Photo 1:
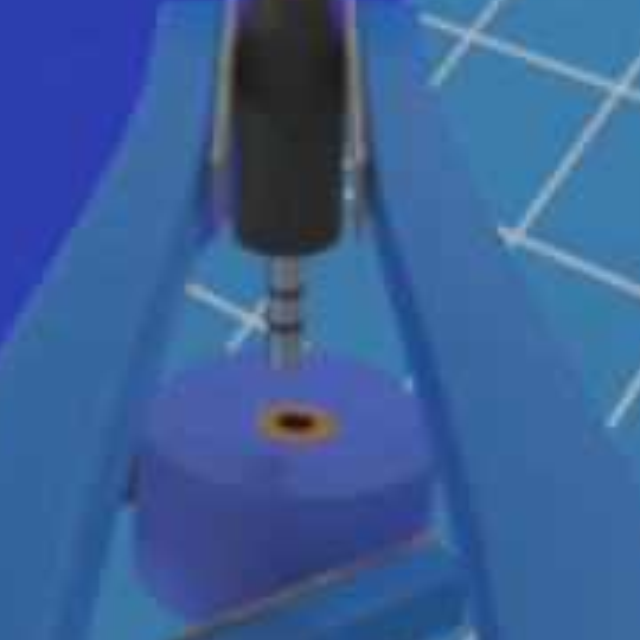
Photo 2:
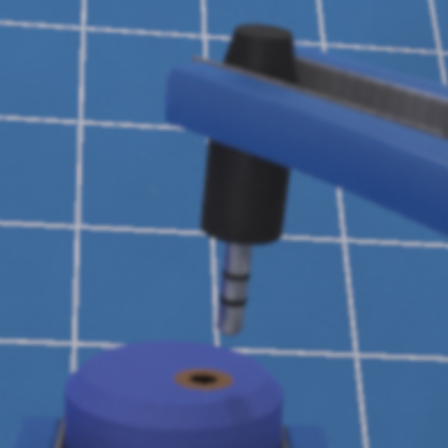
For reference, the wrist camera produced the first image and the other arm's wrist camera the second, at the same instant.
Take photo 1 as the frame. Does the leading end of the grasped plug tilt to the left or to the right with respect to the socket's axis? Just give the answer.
right
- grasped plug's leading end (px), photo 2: [229, 331]
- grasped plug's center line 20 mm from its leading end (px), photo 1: [288, 170]
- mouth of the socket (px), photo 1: [295, 422]
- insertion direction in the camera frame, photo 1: [-0.09, 0.98, 0.18]
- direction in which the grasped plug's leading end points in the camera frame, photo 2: [-0.09, 0.89, 0.44]
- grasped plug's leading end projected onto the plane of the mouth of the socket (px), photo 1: [277, 447]
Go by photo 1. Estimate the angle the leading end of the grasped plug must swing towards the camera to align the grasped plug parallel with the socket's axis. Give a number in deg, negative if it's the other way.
+8
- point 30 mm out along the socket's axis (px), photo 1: [322, 126]
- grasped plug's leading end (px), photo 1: [285, 363]
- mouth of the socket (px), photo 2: [203, 379]
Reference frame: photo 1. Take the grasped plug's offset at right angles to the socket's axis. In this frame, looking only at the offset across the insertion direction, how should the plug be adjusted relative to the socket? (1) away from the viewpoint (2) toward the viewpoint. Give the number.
1
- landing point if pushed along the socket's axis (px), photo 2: [226, 393]
